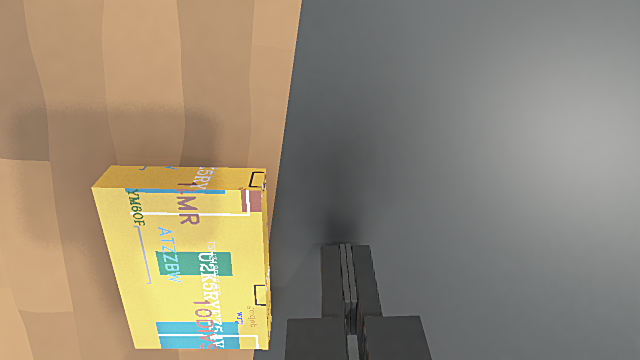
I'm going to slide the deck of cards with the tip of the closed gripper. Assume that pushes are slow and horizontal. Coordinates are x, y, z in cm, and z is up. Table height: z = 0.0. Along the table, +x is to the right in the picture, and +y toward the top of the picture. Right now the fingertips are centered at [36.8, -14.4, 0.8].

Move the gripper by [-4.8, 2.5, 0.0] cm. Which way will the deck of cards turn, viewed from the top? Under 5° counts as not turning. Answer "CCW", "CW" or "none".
CCW

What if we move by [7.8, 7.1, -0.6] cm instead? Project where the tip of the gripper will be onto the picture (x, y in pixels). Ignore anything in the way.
[571, 89]
